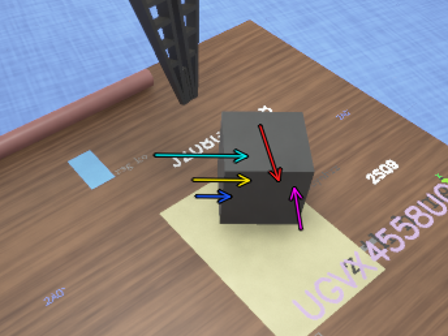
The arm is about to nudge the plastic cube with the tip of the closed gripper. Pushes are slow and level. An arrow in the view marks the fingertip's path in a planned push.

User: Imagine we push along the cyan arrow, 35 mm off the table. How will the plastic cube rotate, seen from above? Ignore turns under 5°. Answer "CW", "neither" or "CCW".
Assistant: CW
